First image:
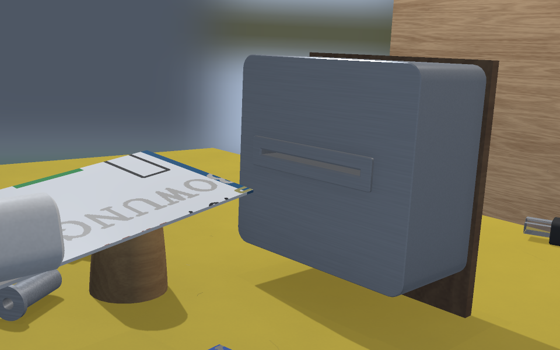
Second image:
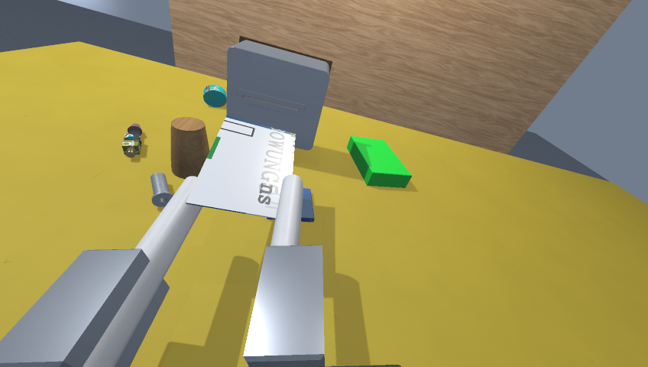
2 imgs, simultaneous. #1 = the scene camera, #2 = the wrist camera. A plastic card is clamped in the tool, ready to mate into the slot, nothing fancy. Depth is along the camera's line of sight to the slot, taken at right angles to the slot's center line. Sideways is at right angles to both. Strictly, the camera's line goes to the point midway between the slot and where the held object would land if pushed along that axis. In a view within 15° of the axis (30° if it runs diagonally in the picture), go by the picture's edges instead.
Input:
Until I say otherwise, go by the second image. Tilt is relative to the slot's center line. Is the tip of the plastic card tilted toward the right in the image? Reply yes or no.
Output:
no
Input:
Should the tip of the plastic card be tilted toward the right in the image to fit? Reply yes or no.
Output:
yes
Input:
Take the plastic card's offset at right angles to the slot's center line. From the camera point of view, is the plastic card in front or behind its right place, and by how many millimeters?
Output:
In front, 3.7 mm
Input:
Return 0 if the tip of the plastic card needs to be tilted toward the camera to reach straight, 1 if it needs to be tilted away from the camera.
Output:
1
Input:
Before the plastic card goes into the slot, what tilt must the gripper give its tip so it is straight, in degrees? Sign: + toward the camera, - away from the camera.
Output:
-6°
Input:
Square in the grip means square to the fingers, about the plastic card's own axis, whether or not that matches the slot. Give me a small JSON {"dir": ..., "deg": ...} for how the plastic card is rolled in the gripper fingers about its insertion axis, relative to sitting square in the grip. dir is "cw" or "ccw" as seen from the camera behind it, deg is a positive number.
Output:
{"dir": "cw", "deg": 20}
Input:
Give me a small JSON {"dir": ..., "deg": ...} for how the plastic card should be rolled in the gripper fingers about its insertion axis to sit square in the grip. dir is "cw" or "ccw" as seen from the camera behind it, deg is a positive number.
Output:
{"dir": "ccw", "deg": 20}
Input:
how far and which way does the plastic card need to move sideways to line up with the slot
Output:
1.9 mm left
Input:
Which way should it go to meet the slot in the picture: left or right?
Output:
Left
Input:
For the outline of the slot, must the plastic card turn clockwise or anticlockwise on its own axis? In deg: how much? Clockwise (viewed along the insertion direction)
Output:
anticlockwise, 6°
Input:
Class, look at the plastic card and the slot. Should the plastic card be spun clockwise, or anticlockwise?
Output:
anticlockwise
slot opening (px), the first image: x=305, y=161
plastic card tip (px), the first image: x=196, y=169
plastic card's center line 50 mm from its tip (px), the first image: x=61, y=212
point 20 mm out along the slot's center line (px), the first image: x=269, y=166
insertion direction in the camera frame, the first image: [0.73, -0.10, 0.68]
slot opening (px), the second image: x=271, y=103
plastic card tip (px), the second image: x=262, y=125
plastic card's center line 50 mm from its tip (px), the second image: x=251, y=167
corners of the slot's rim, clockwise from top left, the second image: x=242, y=95, x=298, y=109, x=298, y=111, x=242, y=97
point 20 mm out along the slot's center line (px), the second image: x=267, y=111
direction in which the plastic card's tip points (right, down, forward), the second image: [-0.04, -0.71, 0.71]
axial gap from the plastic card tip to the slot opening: 56.5 mm
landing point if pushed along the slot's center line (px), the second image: x=274, y=101
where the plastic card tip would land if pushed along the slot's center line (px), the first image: x=311, y=155
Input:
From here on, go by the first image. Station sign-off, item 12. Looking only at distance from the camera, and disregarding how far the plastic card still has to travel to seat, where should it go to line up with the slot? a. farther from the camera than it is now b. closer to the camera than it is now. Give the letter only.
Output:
a
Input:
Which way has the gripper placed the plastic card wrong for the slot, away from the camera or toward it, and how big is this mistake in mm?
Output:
Toward the camera, 3.6 mm.
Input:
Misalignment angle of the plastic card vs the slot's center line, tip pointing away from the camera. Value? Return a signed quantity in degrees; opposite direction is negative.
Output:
3
